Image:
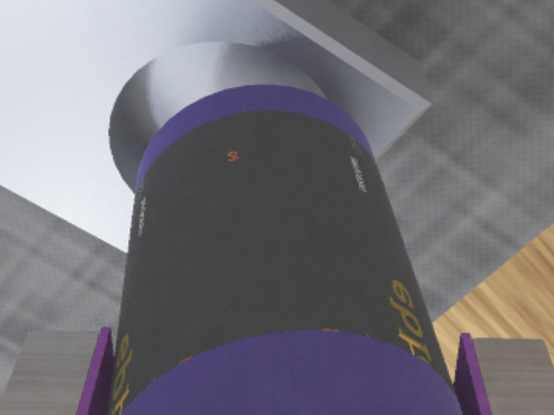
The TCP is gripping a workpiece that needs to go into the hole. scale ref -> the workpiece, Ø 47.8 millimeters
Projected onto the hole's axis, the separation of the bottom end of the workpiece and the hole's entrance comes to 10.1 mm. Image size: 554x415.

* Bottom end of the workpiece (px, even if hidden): [257, 180]
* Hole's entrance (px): [223, 142]
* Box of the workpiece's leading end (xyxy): [147, 88, 363, 263]
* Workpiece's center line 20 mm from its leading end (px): [265, 255]
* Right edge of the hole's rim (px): [336, 153]
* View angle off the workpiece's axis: 40°
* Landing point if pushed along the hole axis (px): [259, 149]
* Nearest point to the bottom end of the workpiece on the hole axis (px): [218, 173]
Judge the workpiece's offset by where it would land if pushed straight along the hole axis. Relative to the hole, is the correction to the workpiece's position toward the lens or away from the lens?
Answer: Toward the lens
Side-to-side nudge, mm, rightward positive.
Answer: -7.8 mm
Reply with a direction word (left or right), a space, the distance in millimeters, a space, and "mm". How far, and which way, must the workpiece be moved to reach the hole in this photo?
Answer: left 7.8 mm
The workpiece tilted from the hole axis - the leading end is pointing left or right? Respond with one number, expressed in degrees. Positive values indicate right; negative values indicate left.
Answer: -7
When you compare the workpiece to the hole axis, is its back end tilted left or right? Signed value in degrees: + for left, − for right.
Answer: -7
